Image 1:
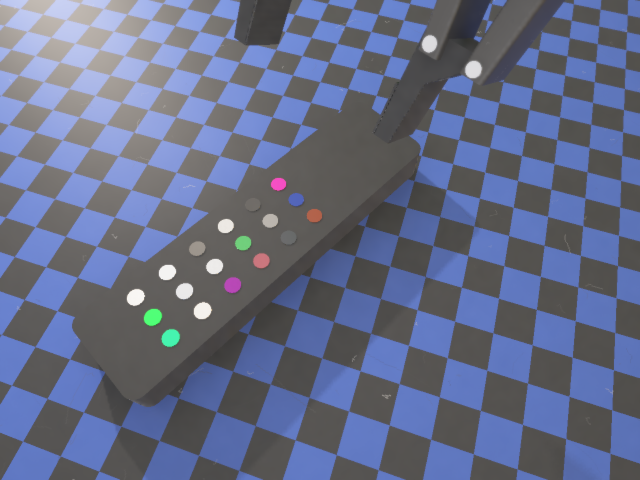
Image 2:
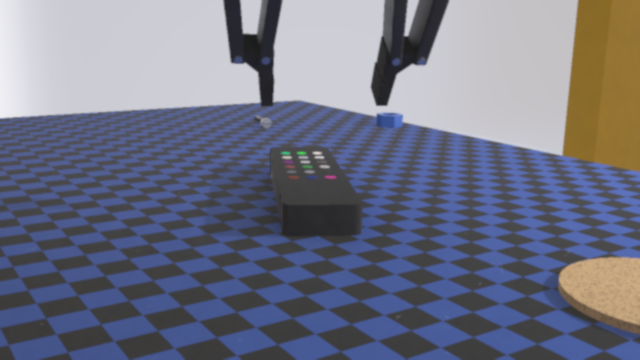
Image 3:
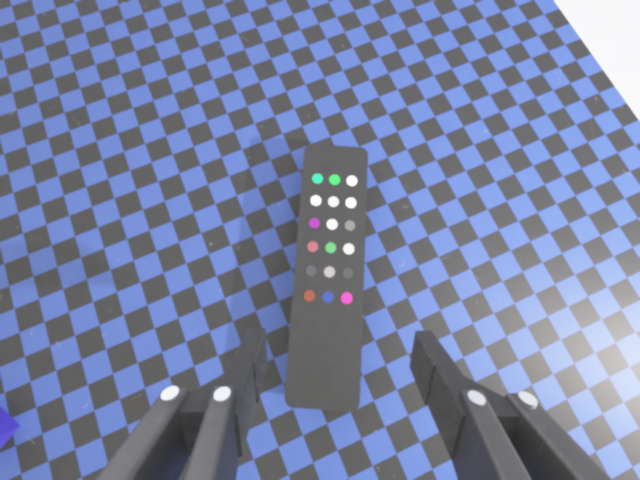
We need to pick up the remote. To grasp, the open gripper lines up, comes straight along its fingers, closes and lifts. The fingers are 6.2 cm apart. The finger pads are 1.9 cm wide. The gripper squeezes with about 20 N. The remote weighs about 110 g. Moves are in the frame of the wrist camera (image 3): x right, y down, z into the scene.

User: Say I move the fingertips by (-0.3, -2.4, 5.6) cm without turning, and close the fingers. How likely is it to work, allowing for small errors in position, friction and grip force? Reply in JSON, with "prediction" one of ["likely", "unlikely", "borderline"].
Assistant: {"prediction": "borderline"}

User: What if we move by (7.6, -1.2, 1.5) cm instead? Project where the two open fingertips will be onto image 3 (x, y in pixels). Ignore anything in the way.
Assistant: (430, 310) and (557, 312)

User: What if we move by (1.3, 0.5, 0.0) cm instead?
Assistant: (297, 358) and (443, 361)

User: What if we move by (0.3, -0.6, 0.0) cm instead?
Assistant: (274, 333) and (418, 335)

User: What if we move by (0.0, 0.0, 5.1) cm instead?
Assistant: (283, 313) and (383, 315)

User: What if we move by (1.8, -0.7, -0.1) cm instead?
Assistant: (309, 330) and (455, 332)

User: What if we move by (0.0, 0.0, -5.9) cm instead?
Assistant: (207, 465) and (513, 469)

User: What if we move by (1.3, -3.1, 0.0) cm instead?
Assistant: (296, 274) and (441, 276)

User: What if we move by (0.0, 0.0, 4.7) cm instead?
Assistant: (282, 315) and (385, 317)
